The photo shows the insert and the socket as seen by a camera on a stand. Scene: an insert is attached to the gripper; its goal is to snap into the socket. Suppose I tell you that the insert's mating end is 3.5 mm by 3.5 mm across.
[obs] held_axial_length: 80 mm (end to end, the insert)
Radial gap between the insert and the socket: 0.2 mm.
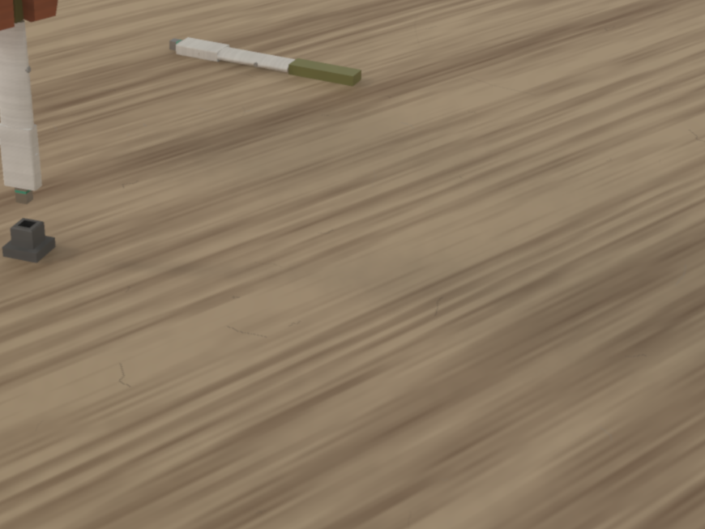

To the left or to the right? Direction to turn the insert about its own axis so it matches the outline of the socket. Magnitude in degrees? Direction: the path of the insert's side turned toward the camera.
Can't tell exactly from this view: somewhere between 30° left and 6° right. A closer look or another angle would help.
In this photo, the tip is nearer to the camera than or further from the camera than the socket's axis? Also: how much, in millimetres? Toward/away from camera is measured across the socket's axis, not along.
6.1 mm nearer
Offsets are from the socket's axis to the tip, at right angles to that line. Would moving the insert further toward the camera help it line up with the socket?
No
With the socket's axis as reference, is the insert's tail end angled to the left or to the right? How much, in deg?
0°
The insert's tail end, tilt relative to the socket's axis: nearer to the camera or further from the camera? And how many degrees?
0°
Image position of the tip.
[24, 201]
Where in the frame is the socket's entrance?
[27, 223]
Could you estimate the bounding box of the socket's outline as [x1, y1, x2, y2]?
[17, 219, 36, 228]
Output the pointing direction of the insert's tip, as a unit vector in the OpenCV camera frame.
[-0.02, 0.87, 0.48]
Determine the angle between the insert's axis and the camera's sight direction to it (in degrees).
65
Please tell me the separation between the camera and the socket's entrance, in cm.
44.0 cm
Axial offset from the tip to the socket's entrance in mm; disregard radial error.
10.2 mm
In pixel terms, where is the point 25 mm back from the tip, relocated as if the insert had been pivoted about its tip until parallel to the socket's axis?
[17, 119]
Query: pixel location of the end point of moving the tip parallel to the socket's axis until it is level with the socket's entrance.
[27, 233]
